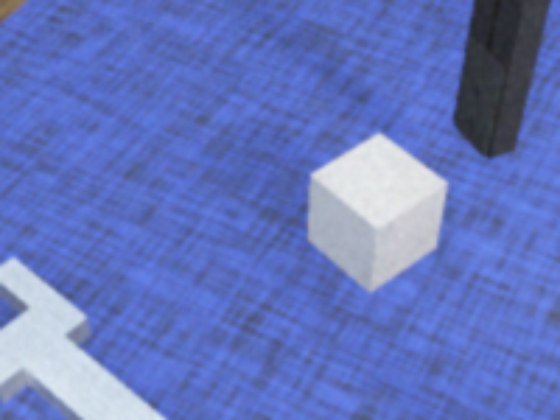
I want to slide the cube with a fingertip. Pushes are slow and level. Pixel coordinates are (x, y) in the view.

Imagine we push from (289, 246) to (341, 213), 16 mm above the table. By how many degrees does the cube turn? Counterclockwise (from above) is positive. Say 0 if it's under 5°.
-16
